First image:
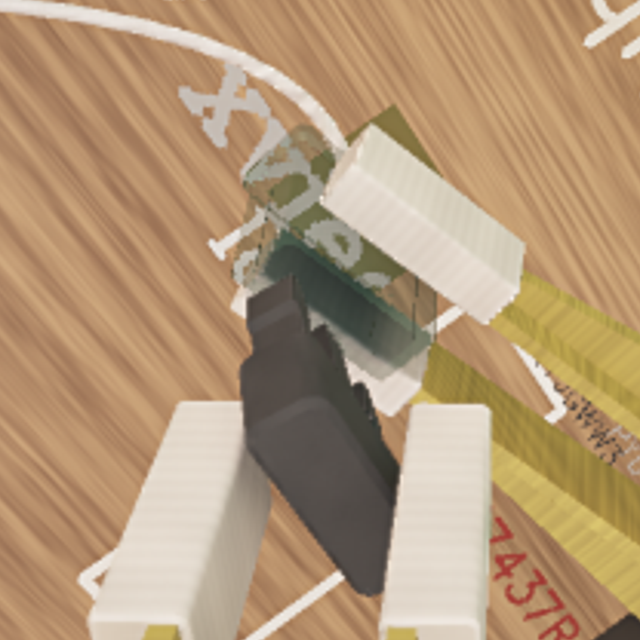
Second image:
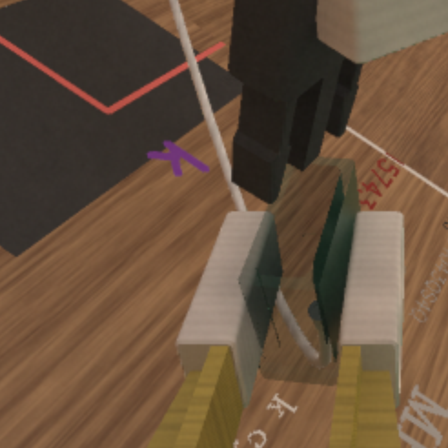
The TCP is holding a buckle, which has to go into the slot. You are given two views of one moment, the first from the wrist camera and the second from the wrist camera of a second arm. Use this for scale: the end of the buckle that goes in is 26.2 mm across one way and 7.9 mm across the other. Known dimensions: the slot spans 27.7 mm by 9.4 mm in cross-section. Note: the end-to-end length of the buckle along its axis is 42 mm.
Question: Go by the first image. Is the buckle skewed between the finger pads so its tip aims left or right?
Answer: left

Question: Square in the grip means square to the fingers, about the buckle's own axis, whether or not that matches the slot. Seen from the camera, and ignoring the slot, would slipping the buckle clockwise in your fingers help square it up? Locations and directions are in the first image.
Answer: Yes

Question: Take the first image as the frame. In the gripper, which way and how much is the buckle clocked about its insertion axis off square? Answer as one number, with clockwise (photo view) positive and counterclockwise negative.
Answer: -25.3°

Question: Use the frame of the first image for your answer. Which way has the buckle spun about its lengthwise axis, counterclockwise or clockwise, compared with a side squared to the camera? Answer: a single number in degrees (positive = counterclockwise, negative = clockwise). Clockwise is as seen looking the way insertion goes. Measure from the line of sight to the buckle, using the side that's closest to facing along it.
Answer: 18.8

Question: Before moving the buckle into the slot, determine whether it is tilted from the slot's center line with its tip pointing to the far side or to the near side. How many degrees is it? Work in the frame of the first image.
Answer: 14.2° to the far side

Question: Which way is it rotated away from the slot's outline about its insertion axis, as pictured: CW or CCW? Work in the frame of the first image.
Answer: CW

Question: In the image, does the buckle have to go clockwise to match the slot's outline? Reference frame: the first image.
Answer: No.

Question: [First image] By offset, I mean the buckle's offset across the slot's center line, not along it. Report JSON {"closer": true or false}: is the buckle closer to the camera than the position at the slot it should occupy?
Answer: {"closer": true}

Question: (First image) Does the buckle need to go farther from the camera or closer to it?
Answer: Farther from the camera, by 1.3 mm.

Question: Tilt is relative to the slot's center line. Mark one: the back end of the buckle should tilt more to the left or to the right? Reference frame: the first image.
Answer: left

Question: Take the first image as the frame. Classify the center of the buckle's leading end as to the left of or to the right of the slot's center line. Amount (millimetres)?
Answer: 3.3 mm left

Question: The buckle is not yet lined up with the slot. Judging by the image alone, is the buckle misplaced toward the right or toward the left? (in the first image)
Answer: Toward the left
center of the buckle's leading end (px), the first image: (309, 347)
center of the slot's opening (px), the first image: (336, 307)
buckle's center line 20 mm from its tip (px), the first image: (324, 414)
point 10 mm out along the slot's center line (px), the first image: (331, 348)
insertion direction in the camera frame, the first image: [-0.06, -0.64, 0.77]
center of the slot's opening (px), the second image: (301, 216)
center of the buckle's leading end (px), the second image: (291, 154)
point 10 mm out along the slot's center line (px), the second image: (292, 176)
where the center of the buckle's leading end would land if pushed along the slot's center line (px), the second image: (301, 202)
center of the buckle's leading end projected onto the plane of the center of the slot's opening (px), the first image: (316, 298)

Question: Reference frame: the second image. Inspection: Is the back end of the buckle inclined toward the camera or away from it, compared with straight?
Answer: The back end is inclined 6.3° toward the camera.

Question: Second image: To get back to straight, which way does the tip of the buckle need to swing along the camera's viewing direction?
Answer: Toward the camera
